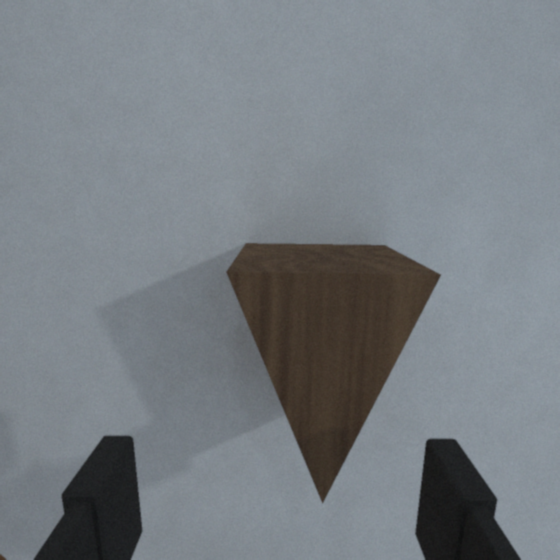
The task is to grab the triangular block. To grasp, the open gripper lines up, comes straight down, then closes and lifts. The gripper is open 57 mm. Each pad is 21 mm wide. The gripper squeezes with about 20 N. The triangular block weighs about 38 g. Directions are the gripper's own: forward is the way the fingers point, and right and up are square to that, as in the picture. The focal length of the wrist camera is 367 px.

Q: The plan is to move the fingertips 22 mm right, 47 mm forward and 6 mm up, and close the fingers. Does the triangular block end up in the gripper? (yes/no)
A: yes

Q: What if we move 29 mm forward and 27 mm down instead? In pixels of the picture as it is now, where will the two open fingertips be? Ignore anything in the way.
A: (183, 486) and (374, 488)

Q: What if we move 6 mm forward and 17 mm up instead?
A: (144, 394) and (415, 397)

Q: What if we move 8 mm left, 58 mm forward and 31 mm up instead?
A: (171, 273) and (341, 275)

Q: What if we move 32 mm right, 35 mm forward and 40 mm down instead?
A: (288, 506) and (465, 508)

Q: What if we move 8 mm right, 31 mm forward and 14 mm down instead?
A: (211, 443) and (404, 445)
